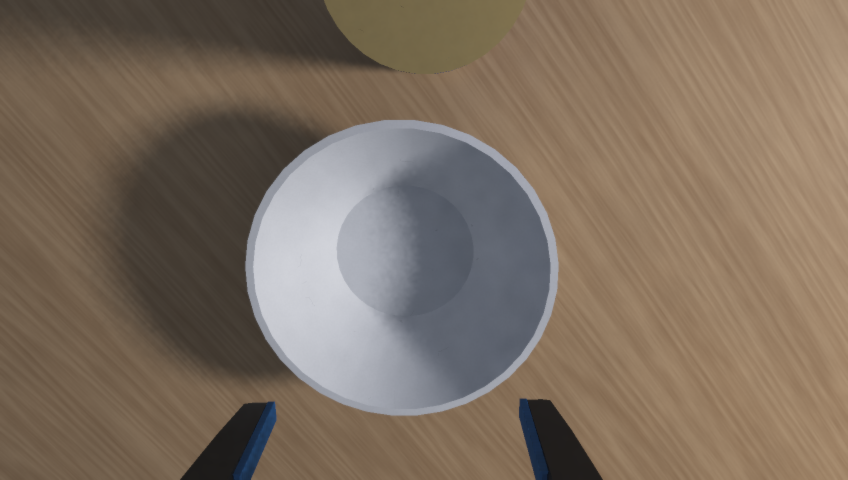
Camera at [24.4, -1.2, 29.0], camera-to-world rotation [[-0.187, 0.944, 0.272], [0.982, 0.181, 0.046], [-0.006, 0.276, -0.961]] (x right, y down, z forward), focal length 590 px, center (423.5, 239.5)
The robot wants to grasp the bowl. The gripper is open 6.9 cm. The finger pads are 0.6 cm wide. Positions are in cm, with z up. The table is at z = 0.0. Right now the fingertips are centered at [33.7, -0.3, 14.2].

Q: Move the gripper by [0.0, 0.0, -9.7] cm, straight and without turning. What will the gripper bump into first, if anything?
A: Nothing

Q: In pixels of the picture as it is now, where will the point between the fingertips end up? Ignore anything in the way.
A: [408, 288]

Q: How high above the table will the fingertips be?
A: 4.5 cm

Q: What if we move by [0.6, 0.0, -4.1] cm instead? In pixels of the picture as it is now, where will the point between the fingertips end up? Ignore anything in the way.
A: [400, 358]

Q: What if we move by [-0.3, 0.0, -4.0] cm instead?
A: [404, 336]

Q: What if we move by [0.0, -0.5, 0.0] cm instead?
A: [380, 405]

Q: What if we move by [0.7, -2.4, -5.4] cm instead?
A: [339, 334]

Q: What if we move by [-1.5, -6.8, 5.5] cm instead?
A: [31, 440]

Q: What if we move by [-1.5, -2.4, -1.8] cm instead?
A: [330, 320]

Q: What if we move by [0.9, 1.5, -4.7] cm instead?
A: [439, 365]

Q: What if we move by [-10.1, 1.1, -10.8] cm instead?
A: [479, 59]
